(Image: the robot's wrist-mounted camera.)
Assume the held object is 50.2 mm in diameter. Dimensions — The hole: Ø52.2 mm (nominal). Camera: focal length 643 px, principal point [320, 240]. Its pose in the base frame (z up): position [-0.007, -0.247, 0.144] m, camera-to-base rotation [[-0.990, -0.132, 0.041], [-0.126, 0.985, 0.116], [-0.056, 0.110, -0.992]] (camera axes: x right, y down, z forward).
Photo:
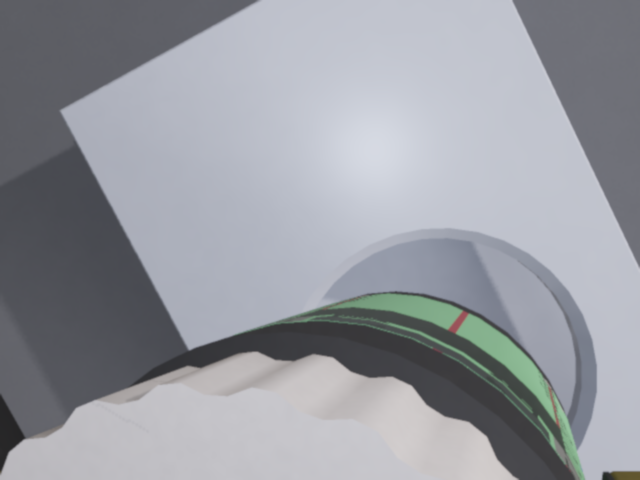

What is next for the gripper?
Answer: Tilt the held object's rear end 11 degrees right and 10 degrees away from the camera, pivoting on its leading end. Move the held object 9.1 mm right and 2.8 mm towards the camera. Then push it straight in.
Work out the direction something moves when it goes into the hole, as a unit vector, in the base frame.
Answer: [0.00, 0.00, -1.00]
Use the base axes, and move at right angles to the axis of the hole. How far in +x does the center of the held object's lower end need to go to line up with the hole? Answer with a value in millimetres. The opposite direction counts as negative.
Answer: -7.3
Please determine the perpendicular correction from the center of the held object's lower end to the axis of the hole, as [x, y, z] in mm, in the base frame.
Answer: [-7.3, -6.1, 0.0]
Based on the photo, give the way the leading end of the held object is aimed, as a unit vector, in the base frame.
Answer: [-0.25, 0.08, -0.96]
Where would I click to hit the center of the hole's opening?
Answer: [439, 382]
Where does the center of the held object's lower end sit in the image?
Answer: [401, 452]
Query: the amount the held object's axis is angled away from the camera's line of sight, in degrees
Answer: 20
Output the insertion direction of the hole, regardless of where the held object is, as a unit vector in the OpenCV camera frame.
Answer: [0.06, -0.11, 0.99]
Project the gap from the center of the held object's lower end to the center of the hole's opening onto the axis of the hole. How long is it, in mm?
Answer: 18.5 mm
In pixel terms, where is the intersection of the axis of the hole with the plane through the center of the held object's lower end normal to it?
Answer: [454, 421]
